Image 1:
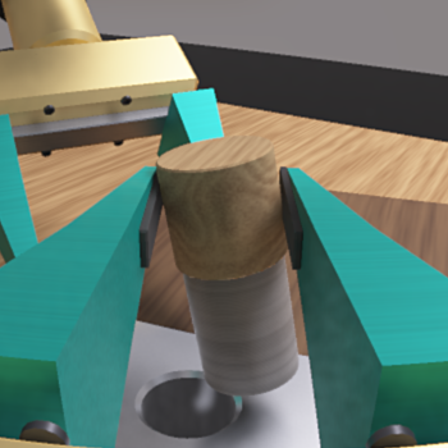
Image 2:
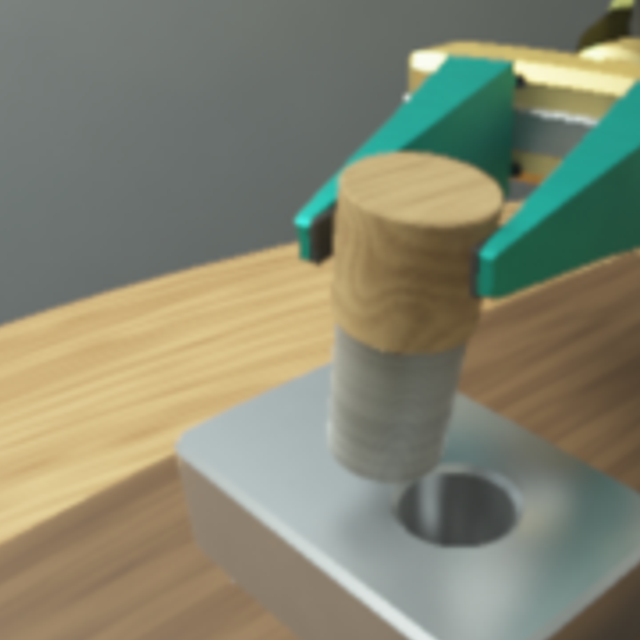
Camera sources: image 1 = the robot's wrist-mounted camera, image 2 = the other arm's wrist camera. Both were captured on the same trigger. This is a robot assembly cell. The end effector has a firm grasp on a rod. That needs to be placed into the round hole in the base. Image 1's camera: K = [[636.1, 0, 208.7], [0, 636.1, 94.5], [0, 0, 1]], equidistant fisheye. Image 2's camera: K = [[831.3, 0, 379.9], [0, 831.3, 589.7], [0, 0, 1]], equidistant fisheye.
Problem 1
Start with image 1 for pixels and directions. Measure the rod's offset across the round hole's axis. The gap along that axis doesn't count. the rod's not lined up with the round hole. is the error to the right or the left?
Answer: to the right
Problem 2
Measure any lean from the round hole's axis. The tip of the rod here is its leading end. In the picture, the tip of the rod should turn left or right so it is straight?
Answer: left
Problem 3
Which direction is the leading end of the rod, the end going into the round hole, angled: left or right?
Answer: right
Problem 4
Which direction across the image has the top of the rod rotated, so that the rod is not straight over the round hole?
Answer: Left
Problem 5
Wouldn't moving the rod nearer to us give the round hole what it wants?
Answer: Yes
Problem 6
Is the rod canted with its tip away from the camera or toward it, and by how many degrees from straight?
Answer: Tip toward the camera, 4°
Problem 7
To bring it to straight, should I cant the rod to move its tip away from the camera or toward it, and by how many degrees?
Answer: Tip away from the camera, 4°
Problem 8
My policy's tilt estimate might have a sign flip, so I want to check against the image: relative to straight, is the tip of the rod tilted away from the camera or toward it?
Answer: The tip is tilted toward the camera.
